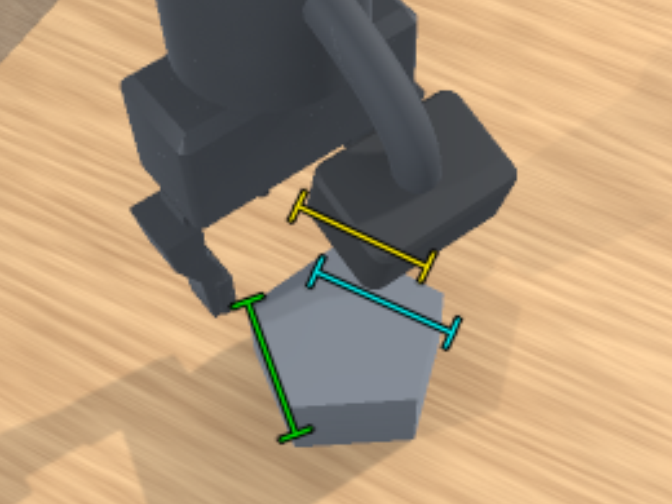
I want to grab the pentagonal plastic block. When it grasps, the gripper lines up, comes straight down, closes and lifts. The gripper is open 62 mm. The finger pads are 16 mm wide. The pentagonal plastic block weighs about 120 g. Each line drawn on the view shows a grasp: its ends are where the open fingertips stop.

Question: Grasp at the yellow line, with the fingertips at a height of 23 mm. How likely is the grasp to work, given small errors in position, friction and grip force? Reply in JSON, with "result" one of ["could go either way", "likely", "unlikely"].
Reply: {"result": "unlikely"}
